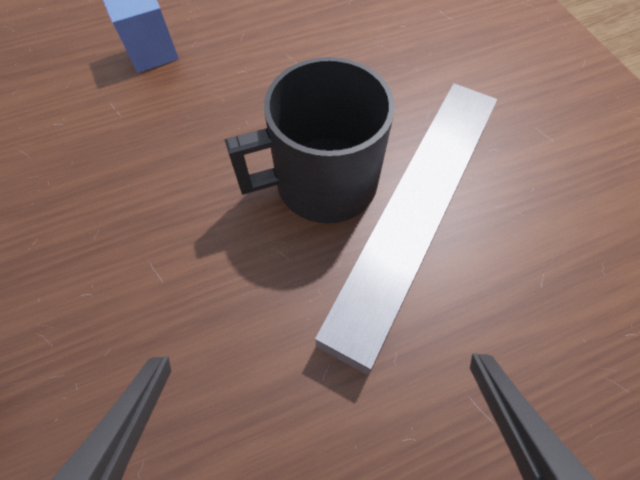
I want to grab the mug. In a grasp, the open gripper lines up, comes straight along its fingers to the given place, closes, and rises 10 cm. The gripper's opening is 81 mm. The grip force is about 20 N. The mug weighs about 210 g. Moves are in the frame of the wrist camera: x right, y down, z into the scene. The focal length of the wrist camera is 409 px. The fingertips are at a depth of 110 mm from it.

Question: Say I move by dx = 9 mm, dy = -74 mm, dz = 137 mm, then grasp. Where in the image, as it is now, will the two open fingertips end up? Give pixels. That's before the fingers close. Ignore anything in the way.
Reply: (267, 172) and (401, 171)

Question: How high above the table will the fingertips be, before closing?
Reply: 66 mm

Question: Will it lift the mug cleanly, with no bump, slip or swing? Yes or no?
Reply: No

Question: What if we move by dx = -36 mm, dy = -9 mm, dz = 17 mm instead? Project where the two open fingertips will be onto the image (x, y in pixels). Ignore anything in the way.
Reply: (76, 316) and (336, 314)

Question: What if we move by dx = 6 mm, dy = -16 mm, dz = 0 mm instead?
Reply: (191, 302) and (491, 299)

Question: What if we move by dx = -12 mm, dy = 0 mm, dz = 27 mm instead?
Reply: (165, 338) and (406, 336)

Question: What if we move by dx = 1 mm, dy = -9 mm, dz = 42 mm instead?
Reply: (215, 305) and (432, 304)

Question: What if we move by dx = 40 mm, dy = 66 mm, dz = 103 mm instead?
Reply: (318, 430) and (473, 429)

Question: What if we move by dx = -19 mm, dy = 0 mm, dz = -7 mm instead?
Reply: (85, 371) and (405, 368)

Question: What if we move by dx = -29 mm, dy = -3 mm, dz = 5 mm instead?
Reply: (74, 346) and (360, 343)
